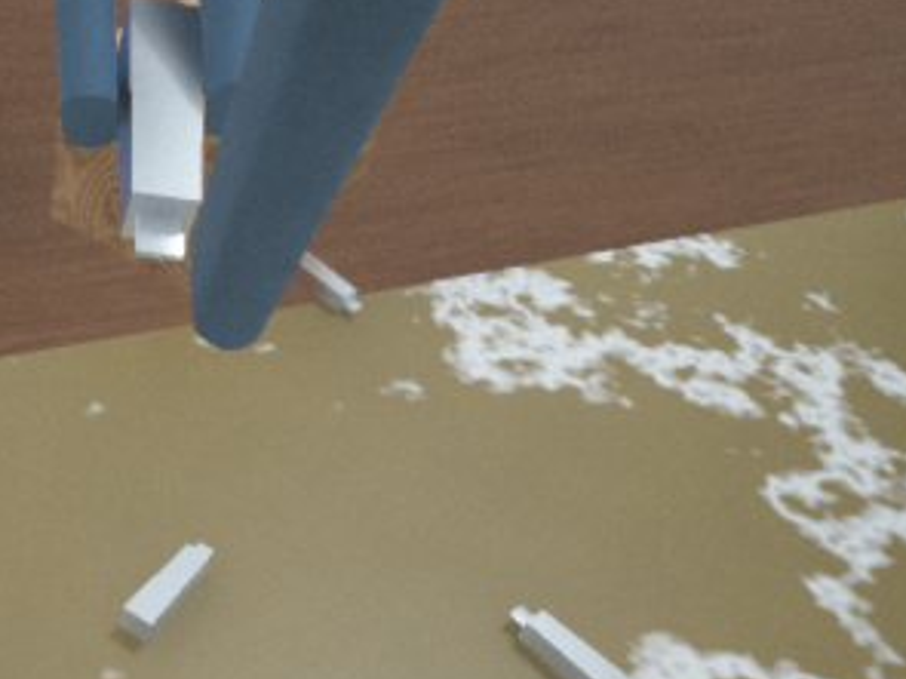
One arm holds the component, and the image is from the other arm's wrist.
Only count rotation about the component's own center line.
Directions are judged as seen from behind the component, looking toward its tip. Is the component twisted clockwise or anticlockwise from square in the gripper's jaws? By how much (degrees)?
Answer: 14° anticlockwise

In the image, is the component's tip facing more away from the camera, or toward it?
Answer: toward
